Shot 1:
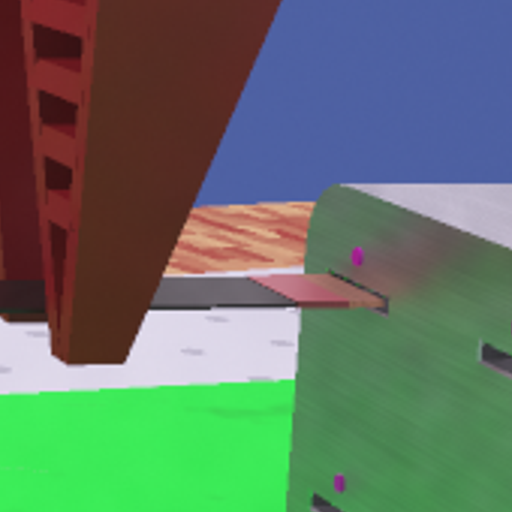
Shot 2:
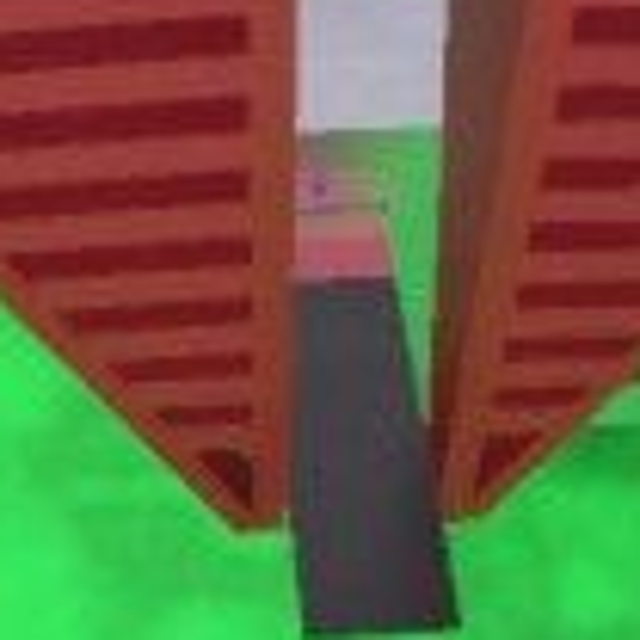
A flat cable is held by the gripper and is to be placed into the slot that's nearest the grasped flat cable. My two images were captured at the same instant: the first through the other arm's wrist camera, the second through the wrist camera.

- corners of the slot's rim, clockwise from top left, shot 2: (249, 213), (386, 206), (385, 219), (249, 226)
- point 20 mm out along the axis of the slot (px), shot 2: (340, 356)
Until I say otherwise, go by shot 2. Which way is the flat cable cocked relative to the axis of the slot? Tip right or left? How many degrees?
0°
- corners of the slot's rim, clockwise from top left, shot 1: (327, 271), (387, 299), (386, 315), (326, 286)
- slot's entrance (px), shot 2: (317, 216)
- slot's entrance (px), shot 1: (356, 292)
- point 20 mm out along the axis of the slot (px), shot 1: (184, 296)
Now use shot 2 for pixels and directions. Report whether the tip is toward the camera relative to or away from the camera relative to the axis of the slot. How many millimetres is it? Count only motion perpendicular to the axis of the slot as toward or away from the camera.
toward, 0.3 mm
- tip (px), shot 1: (355, 290)
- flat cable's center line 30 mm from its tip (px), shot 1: (93, 294)
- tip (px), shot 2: (317, 214)
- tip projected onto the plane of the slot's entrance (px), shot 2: (317, 213)
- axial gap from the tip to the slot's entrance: 0.2 mm
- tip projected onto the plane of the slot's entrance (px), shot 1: (356, 290)
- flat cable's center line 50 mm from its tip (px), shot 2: (381, 622)
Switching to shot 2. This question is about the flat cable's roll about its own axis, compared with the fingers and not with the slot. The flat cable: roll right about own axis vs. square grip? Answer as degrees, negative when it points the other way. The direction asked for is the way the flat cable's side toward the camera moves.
0
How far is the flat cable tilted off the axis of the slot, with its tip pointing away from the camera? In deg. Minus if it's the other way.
0
